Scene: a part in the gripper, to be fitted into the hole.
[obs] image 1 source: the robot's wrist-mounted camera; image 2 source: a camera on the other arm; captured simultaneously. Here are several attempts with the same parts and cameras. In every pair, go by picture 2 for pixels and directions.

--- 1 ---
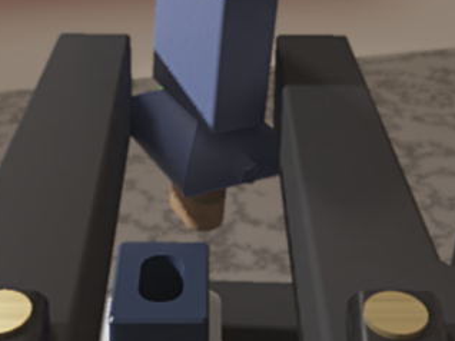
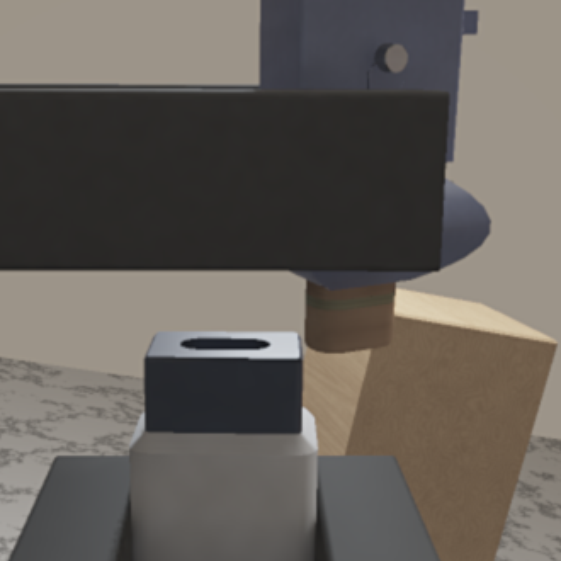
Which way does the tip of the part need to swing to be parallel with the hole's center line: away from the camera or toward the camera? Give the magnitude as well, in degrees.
toward, 4°
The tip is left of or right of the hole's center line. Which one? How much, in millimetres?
right, 11.7 mm
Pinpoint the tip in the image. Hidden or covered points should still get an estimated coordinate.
[348, 343]
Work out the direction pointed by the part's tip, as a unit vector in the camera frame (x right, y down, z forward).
[-0.01, 0.94, 0.34]

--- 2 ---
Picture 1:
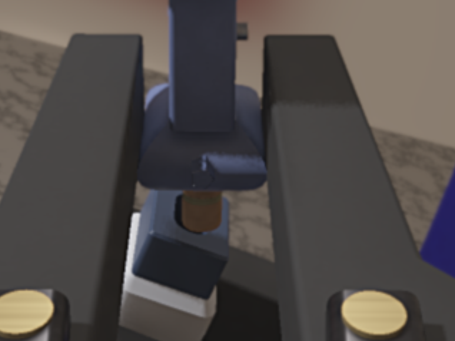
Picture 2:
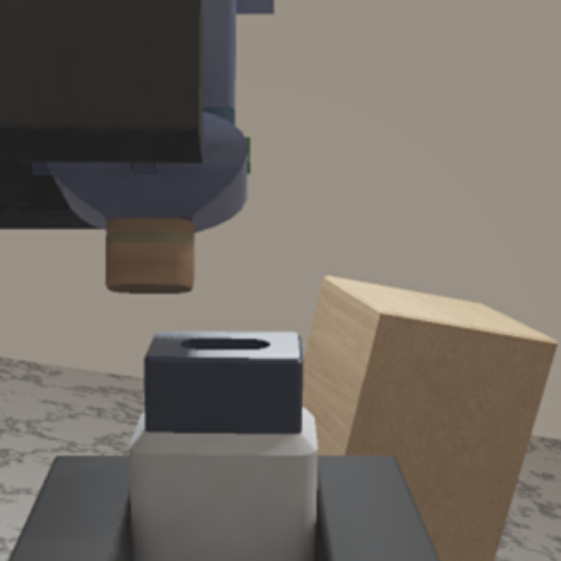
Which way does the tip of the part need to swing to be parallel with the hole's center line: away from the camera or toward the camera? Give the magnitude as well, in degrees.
away, 22°
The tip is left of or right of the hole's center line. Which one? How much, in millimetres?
left, 7.3 mm
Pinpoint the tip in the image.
[149, 289]
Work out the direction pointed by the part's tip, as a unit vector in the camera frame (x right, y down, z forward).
[-0.01, 1.00, -0.10]

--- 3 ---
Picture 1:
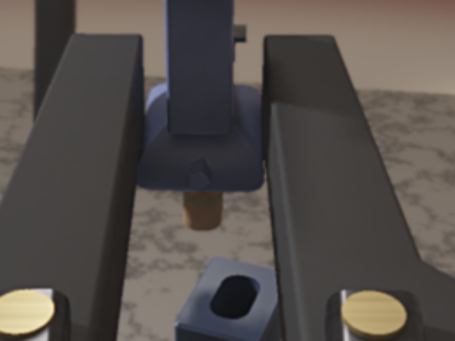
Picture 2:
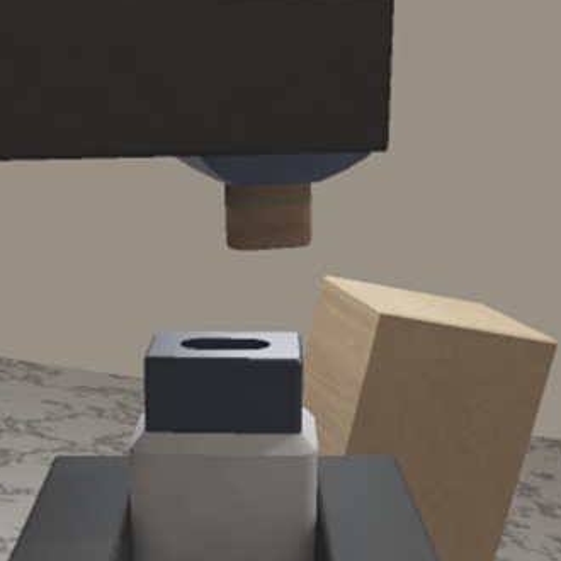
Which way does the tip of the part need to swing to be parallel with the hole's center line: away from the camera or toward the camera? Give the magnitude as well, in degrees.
0°
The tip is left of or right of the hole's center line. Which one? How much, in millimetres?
right, 4.2 mm
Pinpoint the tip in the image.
[269, 245]
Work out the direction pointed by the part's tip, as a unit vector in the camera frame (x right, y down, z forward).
[0.03, 0.96, 0.27]
